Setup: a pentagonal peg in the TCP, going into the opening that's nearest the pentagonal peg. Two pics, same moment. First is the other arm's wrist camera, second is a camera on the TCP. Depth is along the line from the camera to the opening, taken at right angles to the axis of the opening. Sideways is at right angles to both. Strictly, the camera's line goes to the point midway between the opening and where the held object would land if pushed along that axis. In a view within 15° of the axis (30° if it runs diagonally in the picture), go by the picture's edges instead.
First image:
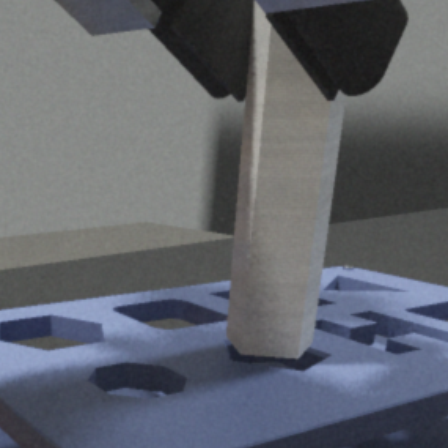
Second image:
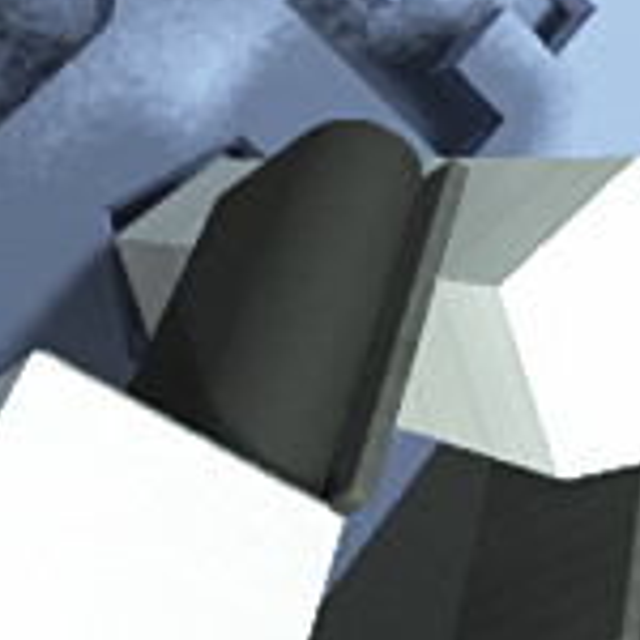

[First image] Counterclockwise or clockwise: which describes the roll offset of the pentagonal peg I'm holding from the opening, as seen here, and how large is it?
Counterclockwise, 9°.
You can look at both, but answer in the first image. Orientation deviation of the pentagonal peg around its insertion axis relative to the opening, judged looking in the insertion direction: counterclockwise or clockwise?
counterclockwise
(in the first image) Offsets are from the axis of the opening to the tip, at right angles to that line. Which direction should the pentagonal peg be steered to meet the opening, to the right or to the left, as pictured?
It should be steered to the right.
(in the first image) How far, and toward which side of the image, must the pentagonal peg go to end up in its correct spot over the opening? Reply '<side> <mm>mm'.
right 1mm
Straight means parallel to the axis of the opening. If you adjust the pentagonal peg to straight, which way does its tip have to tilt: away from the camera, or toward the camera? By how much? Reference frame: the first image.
Toward the camera, 3 degrees
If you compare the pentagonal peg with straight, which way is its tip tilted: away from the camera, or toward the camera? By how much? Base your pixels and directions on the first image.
Away from the camera, 3 degrees
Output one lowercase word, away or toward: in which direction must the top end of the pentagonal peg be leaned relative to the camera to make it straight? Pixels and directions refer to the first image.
away
